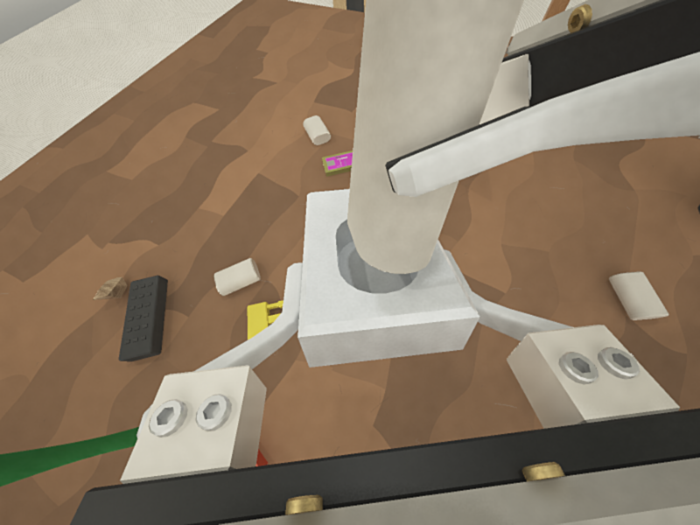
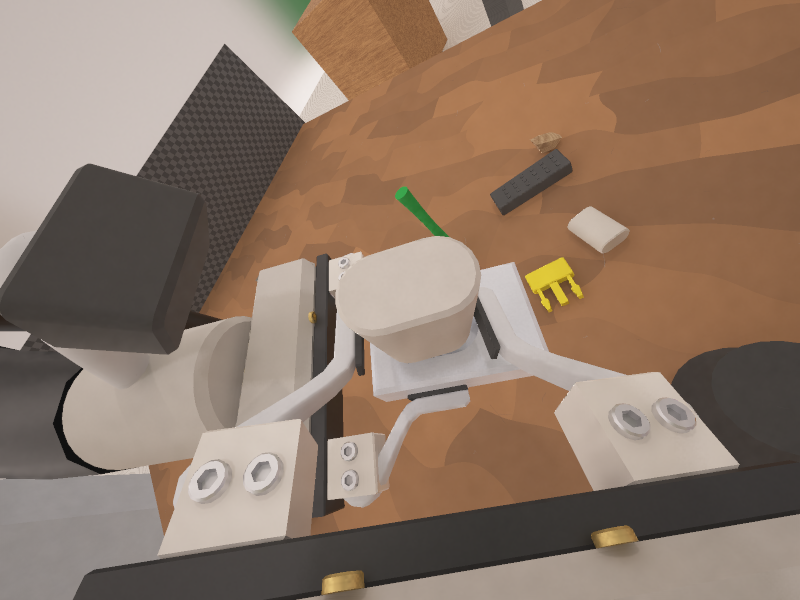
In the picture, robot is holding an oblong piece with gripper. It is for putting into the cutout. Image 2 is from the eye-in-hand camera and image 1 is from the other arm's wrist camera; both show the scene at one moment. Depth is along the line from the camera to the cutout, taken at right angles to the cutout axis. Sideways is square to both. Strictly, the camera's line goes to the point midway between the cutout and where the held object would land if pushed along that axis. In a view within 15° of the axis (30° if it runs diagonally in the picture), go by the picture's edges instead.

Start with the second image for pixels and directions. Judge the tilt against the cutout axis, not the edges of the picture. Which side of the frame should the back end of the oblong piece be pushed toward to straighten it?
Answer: Left

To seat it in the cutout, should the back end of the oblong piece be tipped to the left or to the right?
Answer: left

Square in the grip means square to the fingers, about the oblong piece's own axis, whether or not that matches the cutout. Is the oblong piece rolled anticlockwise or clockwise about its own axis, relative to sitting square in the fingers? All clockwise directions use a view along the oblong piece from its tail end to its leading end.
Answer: anticlockwise

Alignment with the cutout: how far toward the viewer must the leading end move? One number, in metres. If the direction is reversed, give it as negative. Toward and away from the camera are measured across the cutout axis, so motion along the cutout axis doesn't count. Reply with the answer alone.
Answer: -0.0019

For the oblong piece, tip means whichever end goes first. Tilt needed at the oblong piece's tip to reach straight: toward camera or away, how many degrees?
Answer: Toward, 9°

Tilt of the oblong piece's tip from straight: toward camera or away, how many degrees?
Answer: Away, 9°

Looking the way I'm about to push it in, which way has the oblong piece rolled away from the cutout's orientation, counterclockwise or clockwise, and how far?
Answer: Counterclockwise, 6°.

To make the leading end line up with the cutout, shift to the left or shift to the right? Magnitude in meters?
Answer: right, 0.0022 m

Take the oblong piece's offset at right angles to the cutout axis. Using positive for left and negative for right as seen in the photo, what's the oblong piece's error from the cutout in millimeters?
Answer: +2.2 mm
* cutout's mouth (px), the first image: (374, 246)
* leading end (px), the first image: (384, 238)
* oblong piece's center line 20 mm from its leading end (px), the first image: (401, 158)
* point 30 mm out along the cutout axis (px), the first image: (376, 127)
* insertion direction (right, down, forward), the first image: [0.05, 0.73, 0.68]
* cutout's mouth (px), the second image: (431, 328)
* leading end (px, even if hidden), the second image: (426, 332)
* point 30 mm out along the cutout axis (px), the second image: (411, 288)
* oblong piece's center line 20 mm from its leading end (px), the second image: (419, 316)
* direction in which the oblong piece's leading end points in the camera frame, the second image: [0.17, 0.34, 0.92]
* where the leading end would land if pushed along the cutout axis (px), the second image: (428, 336)
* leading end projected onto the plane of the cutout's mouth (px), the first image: (384, 249)
